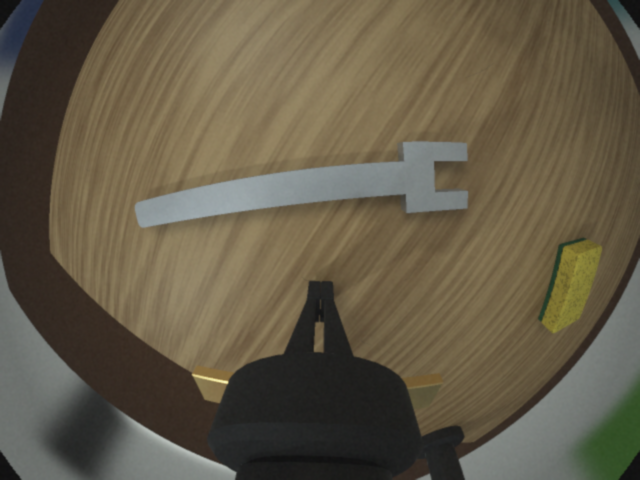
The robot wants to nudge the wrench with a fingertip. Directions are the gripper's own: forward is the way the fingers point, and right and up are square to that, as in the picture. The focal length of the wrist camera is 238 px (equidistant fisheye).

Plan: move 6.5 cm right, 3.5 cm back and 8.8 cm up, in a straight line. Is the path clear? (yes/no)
yes

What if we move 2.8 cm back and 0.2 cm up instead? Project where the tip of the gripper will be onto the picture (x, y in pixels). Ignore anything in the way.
(319, 315)
